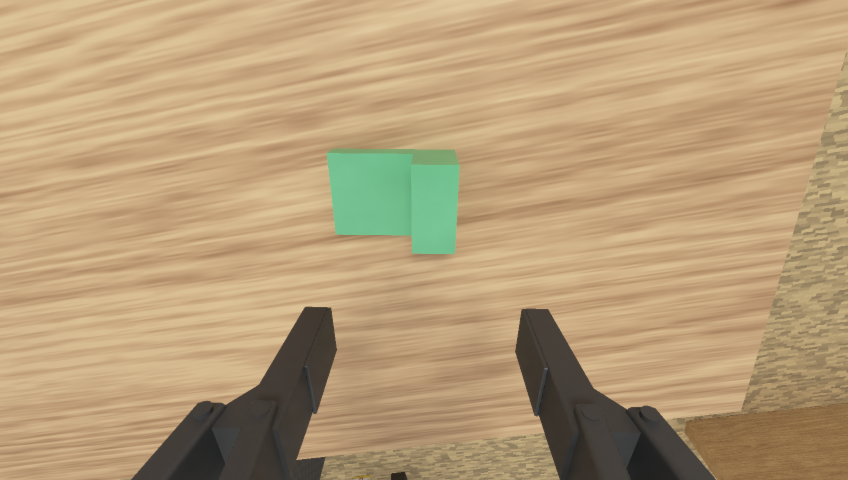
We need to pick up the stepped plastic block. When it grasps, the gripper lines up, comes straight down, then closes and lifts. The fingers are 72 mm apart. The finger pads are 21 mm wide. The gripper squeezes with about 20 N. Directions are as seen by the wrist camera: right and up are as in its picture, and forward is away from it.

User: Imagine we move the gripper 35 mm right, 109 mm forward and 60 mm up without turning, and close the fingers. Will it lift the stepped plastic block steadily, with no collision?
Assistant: No

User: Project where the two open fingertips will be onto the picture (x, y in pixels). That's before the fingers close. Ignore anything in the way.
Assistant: (424, 204) and (527, 204)

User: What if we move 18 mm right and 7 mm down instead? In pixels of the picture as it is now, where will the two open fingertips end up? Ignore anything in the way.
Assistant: (379, 347) and (563, 349)

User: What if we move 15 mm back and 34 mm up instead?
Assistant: (324, 243) and (528, 245)
